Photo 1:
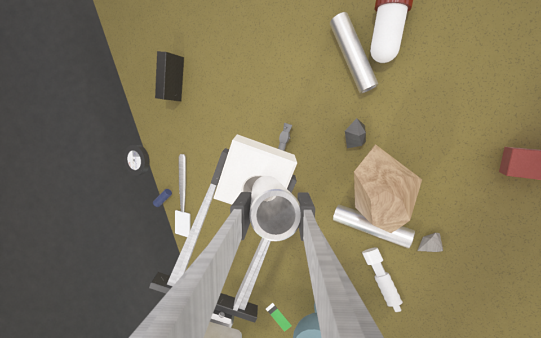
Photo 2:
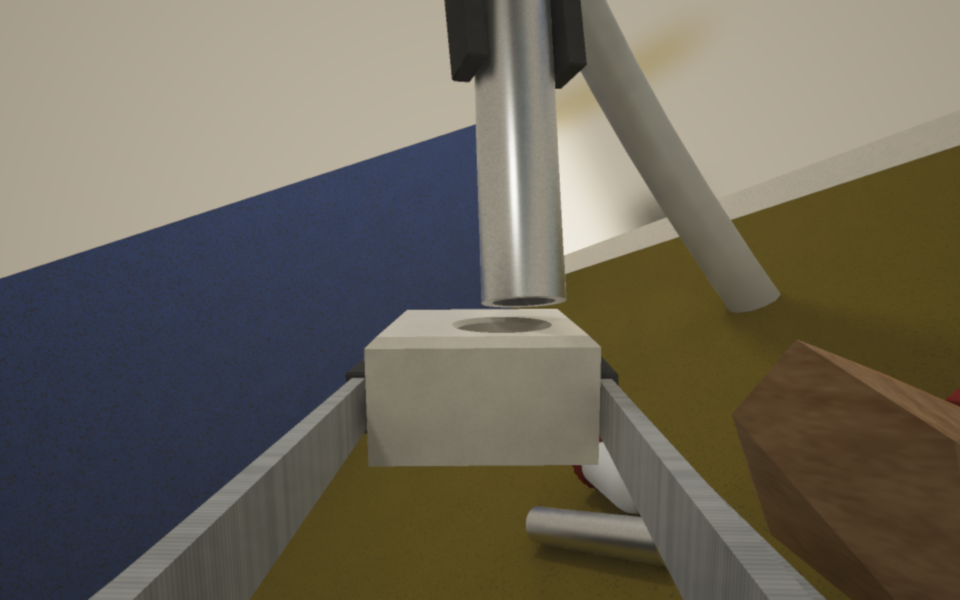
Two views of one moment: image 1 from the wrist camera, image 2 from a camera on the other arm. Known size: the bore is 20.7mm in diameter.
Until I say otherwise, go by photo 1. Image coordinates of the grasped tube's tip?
[267, 190]
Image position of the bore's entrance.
[257, 190]
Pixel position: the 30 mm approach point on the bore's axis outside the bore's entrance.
[255, 208]
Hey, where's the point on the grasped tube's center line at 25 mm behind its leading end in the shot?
[268, 195]
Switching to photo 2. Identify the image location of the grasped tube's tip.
[523, 302]
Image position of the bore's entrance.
[501, 324]
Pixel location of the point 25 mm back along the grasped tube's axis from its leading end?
[519, 200]
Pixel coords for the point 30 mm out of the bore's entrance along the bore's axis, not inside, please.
[501, 190]
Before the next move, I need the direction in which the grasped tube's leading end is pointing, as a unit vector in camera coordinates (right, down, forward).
[0.03, 0.99, -0.13]
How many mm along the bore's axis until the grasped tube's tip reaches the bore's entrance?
4.5 mm
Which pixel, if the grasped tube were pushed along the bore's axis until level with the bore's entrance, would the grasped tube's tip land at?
[523, 321]
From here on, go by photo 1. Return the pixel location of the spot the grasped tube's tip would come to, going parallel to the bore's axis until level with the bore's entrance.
[267, 188]
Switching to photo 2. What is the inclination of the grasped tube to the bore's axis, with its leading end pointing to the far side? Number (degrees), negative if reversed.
-14
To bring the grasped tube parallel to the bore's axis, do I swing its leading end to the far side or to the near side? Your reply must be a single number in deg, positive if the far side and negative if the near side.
14
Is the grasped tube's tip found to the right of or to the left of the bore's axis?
Right
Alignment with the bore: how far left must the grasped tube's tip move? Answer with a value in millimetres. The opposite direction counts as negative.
5.2
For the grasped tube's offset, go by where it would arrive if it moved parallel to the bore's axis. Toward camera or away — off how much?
4.5 mm away from the camera.
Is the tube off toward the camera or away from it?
away
